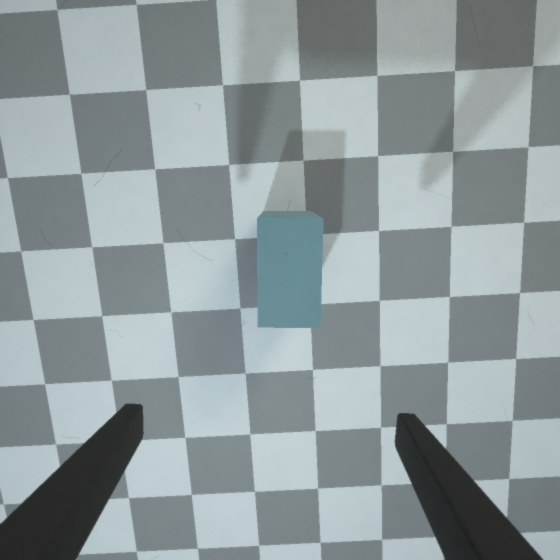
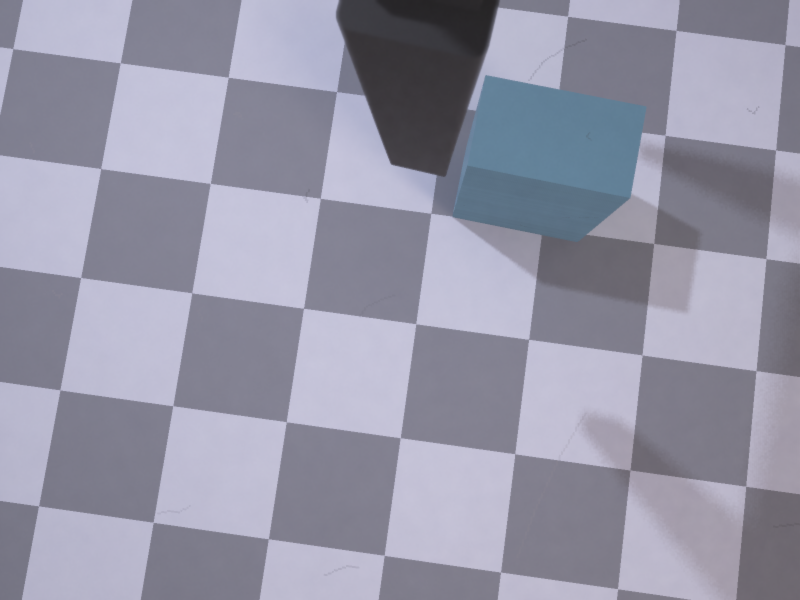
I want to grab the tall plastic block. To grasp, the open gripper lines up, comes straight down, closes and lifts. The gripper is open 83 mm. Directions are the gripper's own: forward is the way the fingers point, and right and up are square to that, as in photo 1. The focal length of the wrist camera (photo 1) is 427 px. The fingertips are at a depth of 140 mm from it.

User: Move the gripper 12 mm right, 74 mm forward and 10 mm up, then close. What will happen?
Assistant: It's held firmly, and lifts cleanly.
